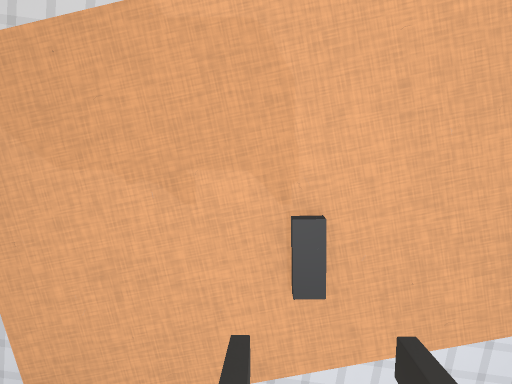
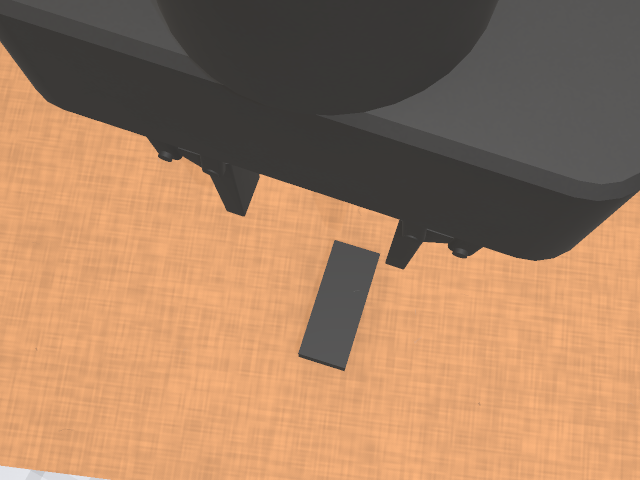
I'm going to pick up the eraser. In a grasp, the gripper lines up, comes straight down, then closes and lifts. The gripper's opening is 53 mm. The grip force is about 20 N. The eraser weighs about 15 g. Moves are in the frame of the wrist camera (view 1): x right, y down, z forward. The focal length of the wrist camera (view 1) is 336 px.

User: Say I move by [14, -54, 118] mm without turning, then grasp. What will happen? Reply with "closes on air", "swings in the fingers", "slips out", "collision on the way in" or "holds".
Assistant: closes on air
